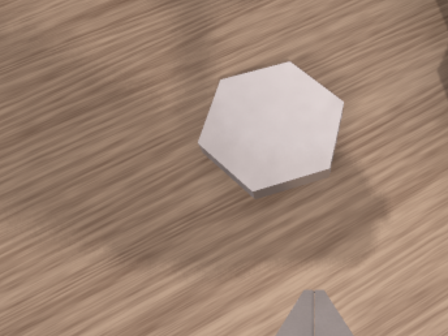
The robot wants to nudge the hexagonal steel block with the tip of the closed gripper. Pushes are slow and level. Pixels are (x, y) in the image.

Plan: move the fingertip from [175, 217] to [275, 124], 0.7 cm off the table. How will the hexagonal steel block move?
It slides along with almost no turn.
